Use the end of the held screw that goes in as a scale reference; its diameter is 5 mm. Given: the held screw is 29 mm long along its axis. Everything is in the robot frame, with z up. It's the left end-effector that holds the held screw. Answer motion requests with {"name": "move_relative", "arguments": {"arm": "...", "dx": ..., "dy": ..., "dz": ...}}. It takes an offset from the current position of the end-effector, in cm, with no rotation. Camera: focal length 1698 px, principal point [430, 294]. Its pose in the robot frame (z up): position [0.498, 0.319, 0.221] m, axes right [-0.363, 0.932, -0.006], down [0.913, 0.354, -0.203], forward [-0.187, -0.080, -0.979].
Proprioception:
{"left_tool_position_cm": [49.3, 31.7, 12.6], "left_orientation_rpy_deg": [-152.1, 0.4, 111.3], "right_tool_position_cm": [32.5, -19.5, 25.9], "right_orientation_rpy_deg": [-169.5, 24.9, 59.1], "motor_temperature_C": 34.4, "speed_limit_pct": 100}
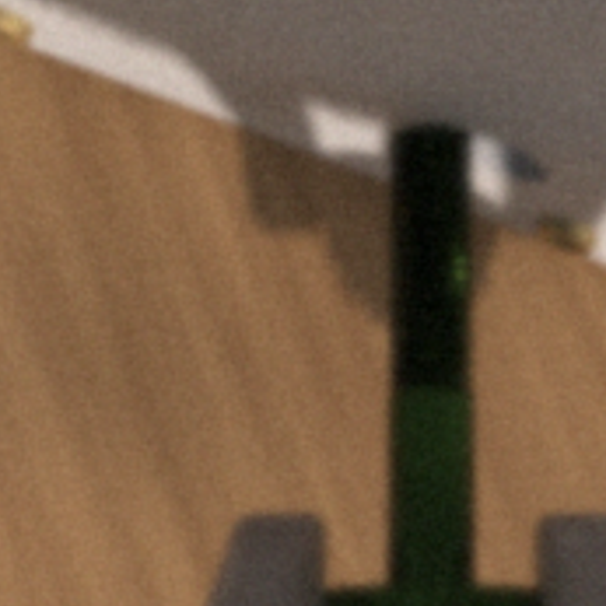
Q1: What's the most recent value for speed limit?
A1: 100%
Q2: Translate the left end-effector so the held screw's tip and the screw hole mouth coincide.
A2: {"name": "move_relative", "arguments": {"arm": "left", "dx": -0.1, "dy": 0.4, "dz": -0.3}}
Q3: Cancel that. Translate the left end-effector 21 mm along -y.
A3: {"name": "move_relative", "arguments": {"arm": "left", "dx": 0.0, "dy": -2.1, "dz": 0.0}}
